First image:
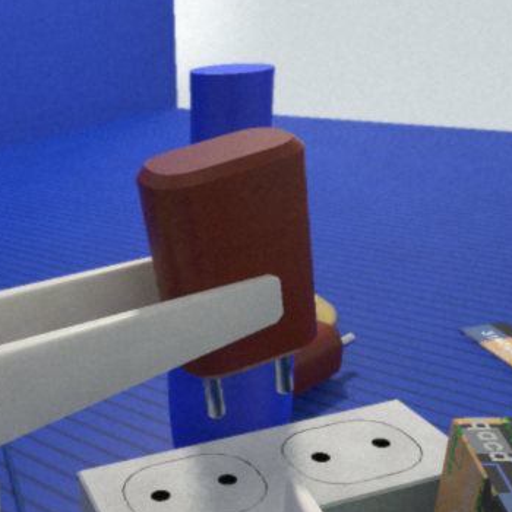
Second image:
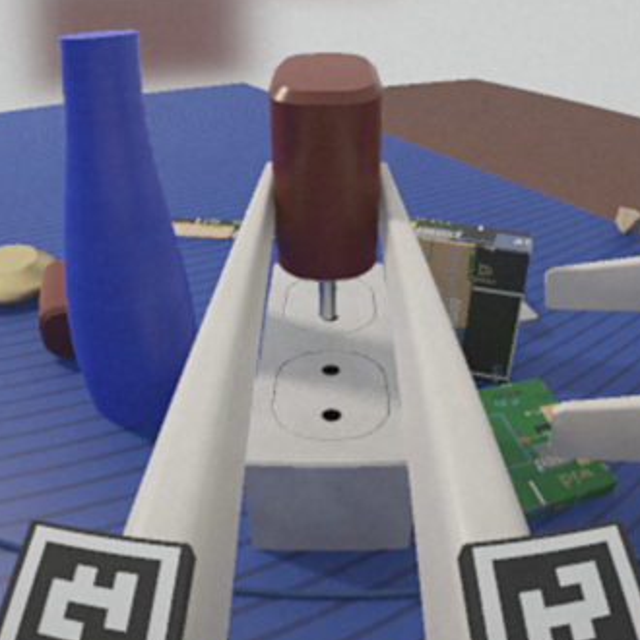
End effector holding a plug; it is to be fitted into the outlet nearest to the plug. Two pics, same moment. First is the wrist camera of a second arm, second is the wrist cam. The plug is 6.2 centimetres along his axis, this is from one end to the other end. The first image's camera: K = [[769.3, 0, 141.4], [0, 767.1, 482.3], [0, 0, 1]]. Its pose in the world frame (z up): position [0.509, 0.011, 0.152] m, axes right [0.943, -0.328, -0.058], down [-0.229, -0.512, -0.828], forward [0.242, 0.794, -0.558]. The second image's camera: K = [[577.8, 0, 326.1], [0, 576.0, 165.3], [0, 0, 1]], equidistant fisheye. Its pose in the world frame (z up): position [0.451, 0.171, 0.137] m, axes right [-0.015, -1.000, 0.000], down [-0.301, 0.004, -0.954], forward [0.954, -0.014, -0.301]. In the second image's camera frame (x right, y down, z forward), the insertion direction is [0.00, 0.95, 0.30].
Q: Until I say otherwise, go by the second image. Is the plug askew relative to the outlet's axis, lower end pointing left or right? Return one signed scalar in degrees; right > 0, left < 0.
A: 0.4
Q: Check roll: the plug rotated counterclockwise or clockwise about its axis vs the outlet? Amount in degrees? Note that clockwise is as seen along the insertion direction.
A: Clockwise, 0.1°
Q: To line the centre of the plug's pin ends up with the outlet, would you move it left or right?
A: Right
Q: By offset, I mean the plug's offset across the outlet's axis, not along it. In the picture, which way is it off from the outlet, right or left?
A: left
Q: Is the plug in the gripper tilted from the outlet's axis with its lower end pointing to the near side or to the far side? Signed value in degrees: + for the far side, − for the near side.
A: 8.3
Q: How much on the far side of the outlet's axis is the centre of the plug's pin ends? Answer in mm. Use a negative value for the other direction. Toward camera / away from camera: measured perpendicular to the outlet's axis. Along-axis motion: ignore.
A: 16.4
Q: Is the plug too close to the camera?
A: No.
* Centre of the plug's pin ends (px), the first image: (251,402)
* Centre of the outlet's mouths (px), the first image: (194,487)
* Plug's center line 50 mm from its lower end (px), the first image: (225,207)
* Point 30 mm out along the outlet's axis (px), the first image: (191,386)
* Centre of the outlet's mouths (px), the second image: (331,391)
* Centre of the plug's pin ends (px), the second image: (327,292)
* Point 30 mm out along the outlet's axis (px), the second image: (331,295)
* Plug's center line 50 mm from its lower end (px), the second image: (326,119)
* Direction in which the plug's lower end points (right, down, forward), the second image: [0.01, 0.90, 0.43]
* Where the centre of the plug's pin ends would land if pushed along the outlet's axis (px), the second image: (327,355)
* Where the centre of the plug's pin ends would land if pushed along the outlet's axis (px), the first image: (249,472)
